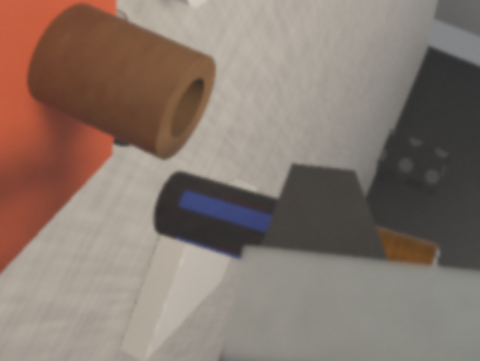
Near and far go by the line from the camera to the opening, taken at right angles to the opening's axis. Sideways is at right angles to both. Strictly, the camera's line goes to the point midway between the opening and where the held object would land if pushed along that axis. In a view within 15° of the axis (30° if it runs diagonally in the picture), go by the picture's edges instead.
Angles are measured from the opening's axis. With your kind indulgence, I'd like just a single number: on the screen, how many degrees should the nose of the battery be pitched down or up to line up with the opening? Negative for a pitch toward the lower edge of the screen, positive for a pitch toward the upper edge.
+8°
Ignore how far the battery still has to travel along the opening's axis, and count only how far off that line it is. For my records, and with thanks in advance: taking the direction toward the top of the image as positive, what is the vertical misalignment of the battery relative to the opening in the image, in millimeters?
-15.2 mm
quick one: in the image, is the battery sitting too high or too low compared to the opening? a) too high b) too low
b
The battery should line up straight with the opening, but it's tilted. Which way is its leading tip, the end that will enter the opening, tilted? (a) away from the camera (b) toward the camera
a
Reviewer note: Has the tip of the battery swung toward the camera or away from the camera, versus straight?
The tip has swung 6° away from the camera.
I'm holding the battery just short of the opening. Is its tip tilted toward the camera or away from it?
Away from the camera.
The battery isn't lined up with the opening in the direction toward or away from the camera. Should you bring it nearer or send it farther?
Farther
